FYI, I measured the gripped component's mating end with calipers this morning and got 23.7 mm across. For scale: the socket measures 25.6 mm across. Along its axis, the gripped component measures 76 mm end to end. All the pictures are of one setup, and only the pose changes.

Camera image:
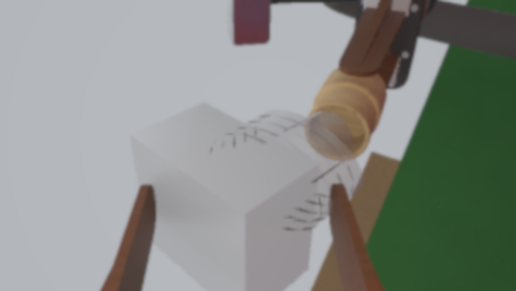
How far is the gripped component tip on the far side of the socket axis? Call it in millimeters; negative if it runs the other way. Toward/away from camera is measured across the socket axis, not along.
-5.0

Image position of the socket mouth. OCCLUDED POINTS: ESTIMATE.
(336,133)

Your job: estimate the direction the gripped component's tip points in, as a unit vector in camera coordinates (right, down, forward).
[0.68, -0.38, 0.62]

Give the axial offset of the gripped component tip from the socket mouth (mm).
11.7 mm

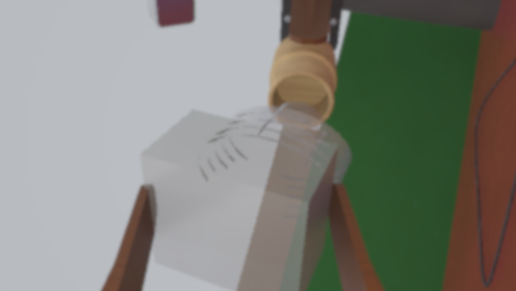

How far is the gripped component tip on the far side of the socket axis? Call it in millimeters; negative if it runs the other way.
5.6

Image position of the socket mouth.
(300,102)

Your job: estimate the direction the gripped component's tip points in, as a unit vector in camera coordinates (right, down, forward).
[0.38, -0.48, 0.79]

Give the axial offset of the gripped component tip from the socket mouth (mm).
9.9 mm

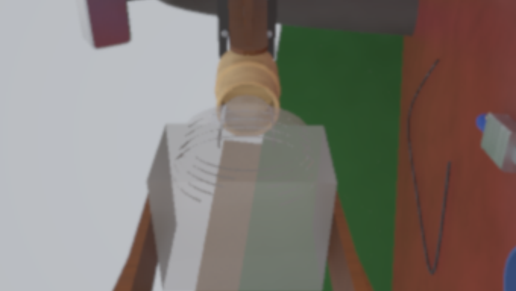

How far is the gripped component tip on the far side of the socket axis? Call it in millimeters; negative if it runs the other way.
-2.2

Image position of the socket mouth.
(247,110)

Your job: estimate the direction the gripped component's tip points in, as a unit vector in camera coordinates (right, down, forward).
[-0.02, -0.54, 0.84]

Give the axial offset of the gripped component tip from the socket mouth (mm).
9.9 mm

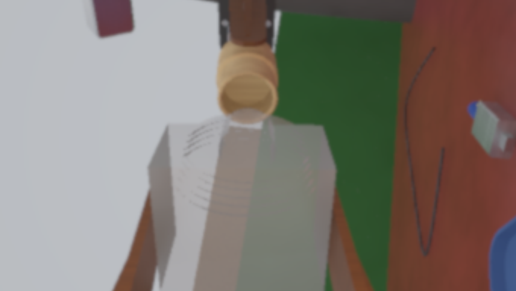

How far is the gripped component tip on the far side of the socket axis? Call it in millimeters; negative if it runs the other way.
2.5

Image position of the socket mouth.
(247,99)

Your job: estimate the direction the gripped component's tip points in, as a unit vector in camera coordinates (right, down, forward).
[-0.02, -0.43, 0.90]

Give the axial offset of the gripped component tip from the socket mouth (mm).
25.2 mm

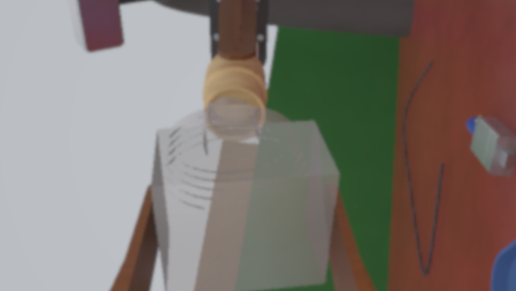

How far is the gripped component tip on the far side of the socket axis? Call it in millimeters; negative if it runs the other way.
-4.5

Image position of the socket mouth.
(234,115)

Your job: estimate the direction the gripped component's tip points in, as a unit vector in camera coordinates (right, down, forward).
[-0.15, -0.52, 0.84]

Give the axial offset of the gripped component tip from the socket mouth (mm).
11.5 mm

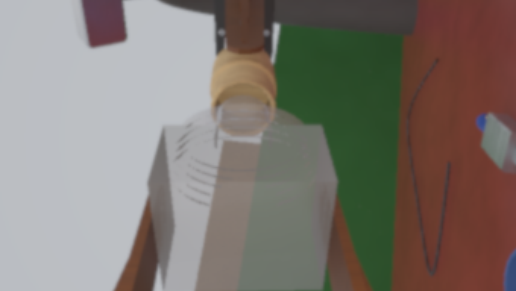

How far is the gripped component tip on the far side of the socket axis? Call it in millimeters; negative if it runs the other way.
0.0

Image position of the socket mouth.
(243,110)

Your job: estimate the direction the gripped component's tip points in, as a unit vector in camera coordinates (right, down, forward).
[-0.05, -0.54, 0.84]

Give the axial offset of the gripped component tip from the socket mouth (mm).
6.4 mm

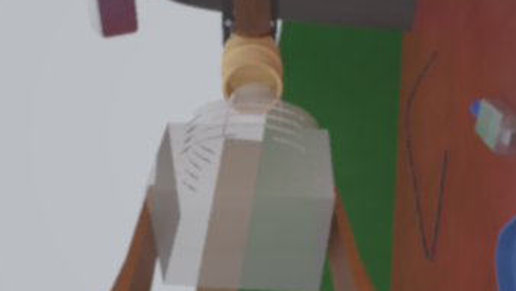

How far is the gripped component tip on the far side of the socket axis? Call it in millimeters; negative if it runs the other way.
-5.7

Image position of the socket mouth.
(252,89)

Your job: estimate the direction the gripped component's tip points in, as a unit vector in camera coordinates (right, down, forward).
[0.04, -0.63, 0.78]

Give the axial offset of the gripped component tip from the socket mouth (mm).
27.6 mm
